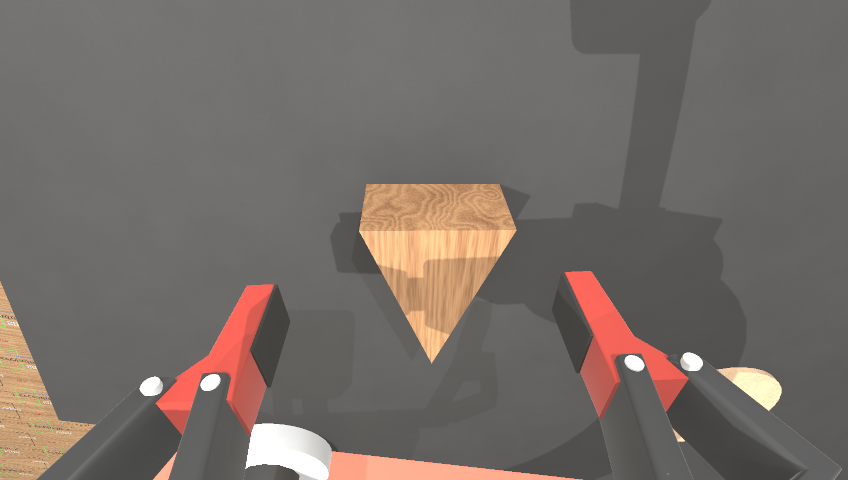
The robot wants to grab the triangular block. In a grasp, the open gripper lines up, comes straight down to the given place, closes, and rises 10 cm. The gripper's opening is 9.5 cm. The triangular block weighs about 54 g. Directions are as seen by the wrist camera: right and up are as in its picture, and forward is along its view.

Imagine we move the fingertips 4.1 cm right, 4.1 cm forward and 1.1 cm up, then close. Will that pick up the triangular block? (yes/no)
no
